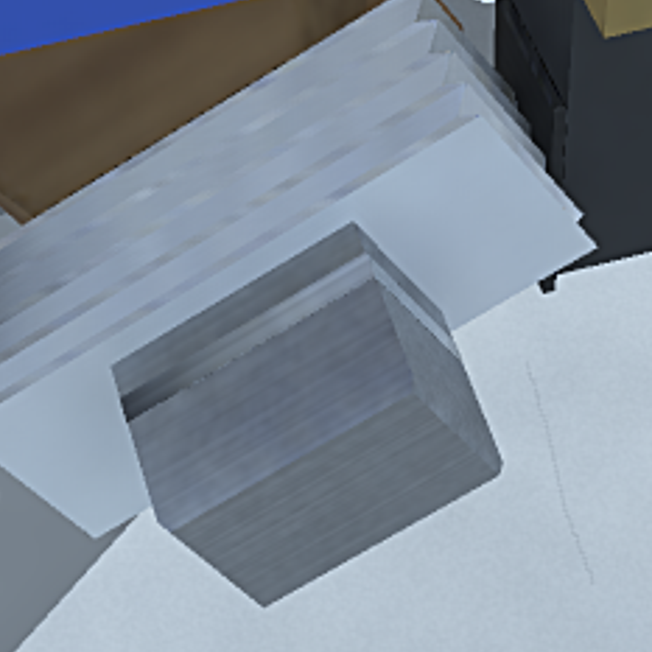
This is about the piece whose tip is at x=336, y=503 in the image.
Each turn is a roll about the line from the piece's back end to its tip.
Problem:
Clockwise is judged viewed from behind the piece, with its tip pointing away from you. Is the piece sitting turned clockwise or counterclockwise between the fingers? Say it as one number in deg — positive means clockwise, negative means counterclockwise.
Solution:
28.6
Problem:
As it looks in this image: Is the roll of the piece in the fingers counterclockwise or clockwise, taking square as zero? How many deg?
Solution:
28.6° counterclockwise
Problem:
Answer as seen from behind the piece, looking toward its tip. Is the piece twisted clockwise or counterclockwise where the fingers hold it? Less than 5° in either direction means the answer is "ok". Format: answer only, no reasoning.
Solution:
clockwise
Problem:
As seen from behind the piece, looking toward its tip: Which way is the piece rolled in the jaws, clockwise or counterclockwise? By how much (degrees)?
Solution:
28.6° clockwise
